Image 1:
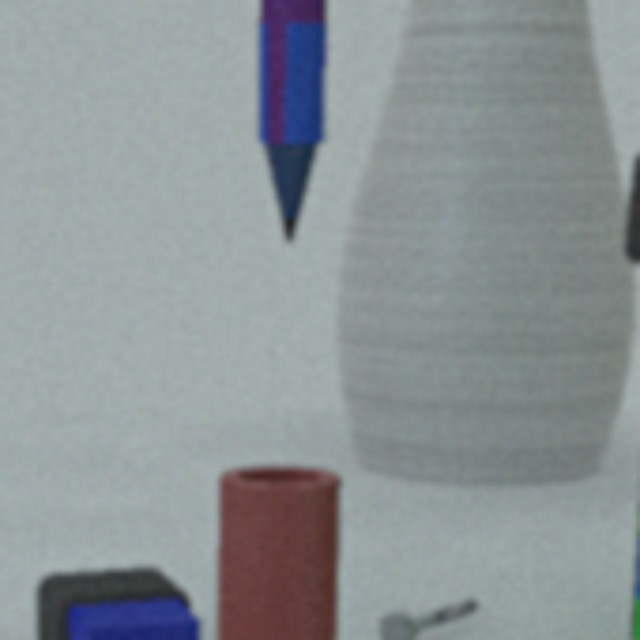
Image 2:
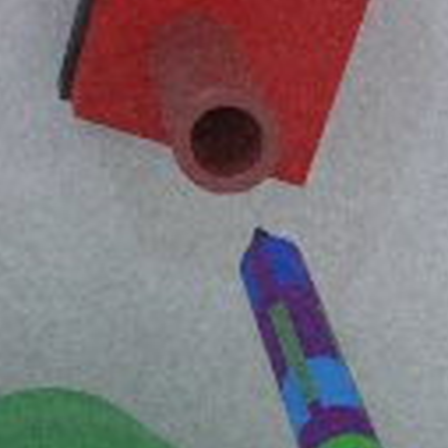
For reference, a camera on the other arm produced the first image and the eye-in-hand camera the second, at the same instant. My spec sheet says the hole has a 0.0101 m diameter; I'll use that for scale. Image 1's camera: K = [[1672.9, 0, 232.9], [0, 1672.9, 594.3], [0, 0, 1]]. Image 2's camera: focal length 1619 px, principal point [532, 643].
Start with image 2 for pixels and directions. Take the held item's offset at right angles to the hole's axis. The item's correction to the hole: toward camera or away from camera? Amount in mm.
Toward camera, 1 mm.
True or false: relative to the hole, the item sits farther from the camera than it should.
True
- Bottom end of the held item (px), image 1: [289, 242]
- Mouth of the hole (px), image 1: [279, 475]
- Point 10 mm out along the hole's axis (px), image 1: [281, 394]
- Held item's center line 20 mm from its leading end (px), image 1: [292, 67]
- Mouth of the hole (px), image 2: [227, 143]
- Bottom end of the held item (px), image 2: [258, 229]
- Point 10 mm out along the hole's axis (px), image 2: [237, 169]
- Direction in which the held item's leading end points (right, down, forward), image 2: [-0.28, -0.59, 0.75]
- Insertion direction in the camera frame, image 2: [-0.28, -0.59, 0.75]
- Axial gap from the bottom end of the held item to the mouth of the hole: 28 mm
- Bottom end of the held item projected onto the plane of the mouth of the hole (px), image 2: [227, 148]
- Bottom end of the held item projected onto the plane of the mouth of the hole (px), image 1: [285, 474]
